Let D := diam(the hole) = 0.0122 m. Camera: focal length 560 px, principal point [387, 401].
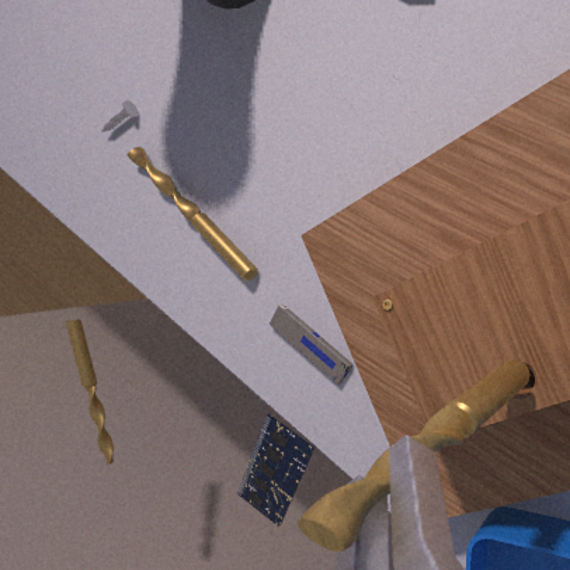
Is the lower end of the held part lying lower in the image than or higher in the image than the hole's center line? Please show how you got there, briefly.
Leading end at [515, 373], hole at [518, 380]
Gap along the axis ≈ 9.1 mm
Pushed straight in, it lands at [521, 368]
Its miss has a component of 12.4 px toward the top of the picture
Scale that way ≈ 2.58 px/mm
Offset = 12.4 / 2.58 = 4.8 mm
Answer: Higher
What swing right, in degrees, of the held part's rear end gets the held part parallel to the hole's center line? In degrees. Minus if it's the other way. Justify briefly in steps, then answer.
Leading end at [515, 373]
50 mm back along its center line: [461, 418]
If it were straight, that would be at [471, 411]
The difference has a component of 9.5 px left
At about 3.35 px/mm, that's 9.5 / 3.35 = 2.8 mm
Its rear end leans asin(2.8 / 50) = 3° that way, so its leading end points right
Answer: 3
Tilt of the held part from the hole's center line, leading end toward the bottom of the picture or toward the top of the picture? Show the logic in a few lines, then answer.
Leading end at [515, 373]
50 mm back along its center line: [461, 418]
If it were straight, that would be at [471, 411]
The difference has a component of 8.3 px toward the bottom of the picture
At about 3.31 px/mm, that's 8.3 / 3.31 = 2.5 mm
Its rear end leans asin(2.5 / 50) = 3° that way, so its leading end points toward the top of the picture
Answer: Up
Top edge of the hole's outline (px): [519, 364]
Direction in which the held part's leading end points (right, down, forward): [0.50, -0.30, 0.81]
